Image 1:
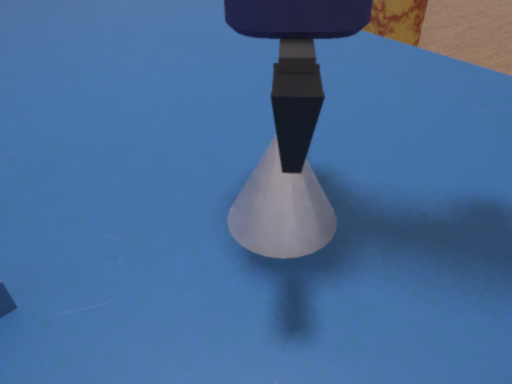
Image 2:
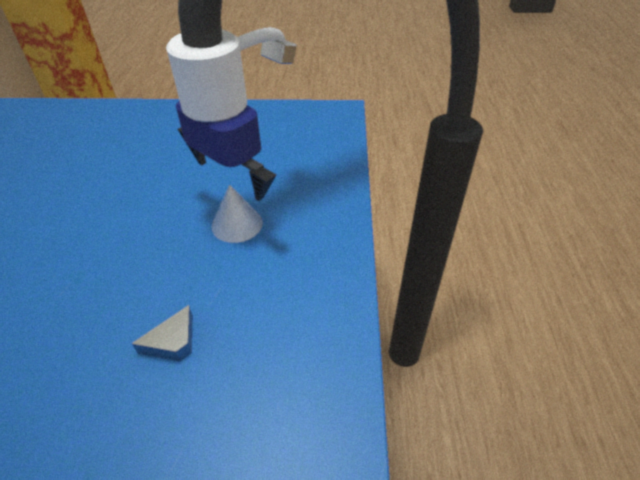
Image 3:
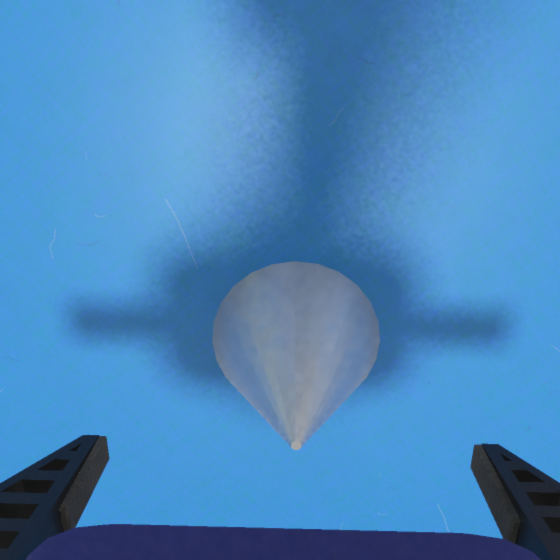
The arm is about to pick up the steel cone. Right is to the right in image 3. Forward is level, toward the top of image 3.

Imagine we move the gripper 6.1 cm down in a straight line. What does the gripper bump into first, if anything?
The steel cone
